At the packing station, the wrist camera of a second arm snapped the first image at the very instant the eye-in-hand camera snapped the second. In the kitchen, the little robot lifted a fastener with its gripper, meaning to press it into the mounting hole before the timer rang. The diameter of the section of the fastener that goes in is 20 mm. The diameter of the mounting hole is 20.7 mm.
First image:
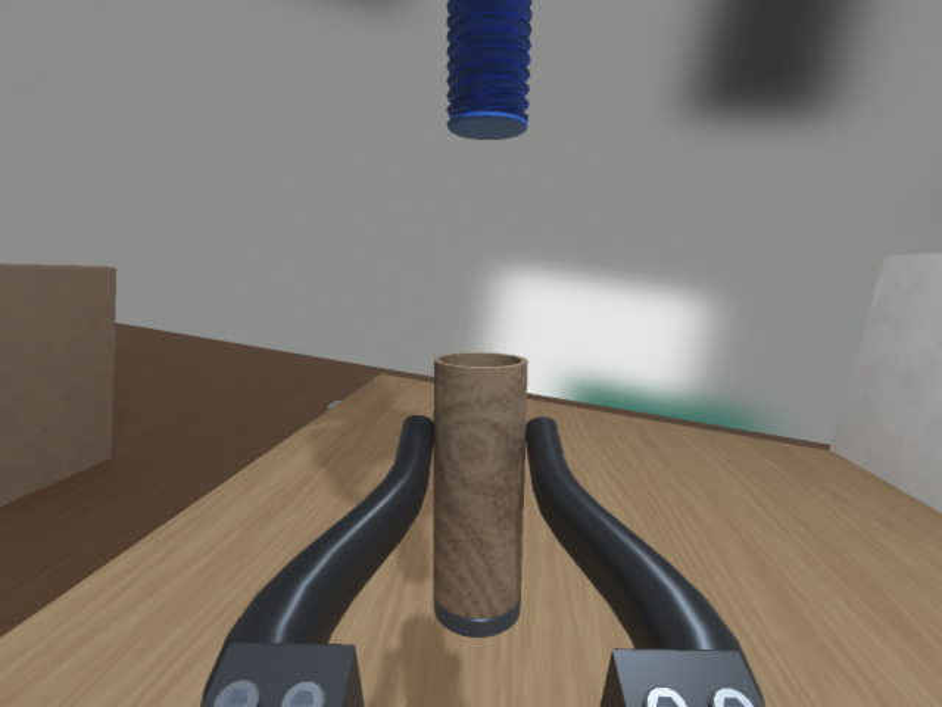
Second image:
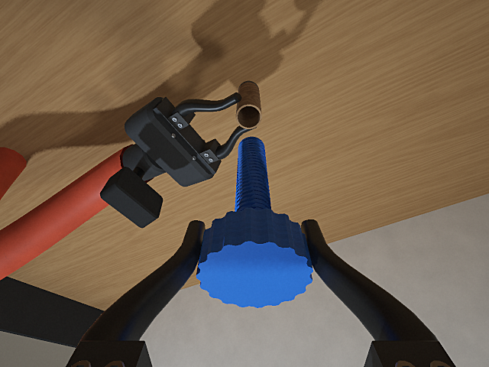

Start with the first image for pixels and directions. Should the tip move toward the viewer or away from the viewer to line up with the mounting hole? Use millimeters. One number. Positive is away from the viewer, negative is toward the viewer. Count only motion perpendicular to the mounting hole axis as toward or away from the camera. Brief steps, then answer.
The first image: tip at (487, 130), mounting hole at (480, 359)
The second image: tip at (251, 147), mounting hole at (248, 117)
Let g be the gap along the axis, d the offset away from the first image's camera, and s the offset to the right in the first image
s ≈ 0.8 mm
In the first image it looks 54.9 mm out along the axis: 0.99 g + 0.17 d = 54.9
In the second image it looks 1.8 mm across the axis (right is positive): 0.85 d + 0.53 s = 1.8
Solving: g = 55.2 mm, d = 1.6 mm
=> -1.6

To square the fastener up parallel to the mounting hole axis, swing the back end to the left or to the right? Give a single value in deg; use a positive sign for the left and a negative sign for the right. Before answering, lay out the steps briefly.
Tip at (487, 130)
20 mm back along its center line: (489, 39)
If it were straight, that would be at (489, 39)
The difference has a component of 0.1 px to the left
At about 4.29 px/mm, that's 0.1 / 4.29 = 0.0 mm
Its back end leans asin(0.0 / 20) = 0° that way
=> 0
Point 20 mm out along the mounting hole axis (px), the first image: (482, 279)
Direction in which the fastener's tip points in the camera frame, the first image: [-0.01, 0.99, 0.16]
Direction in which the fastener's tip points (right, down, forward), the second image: [0.01, -0.61, 0.79]
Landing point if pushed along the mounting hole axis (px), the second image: (250, 116)
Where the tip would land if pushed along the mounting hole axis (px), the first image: (483, 358)

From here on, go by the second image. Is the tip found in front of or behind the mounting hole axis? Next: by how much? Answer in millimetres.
0.2 mm in front
